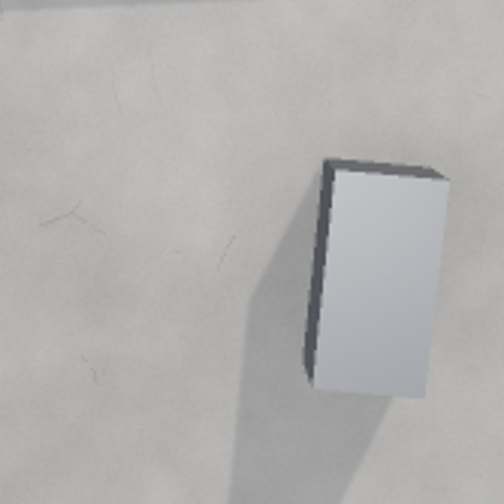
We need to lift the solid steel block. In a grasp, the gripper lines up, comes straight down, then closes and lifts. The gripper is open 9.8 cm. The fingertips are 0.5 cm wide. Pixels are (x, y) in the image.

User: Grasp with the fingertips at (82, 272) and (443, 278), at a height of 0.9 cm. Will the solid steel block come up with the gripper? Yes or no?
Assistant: Yes
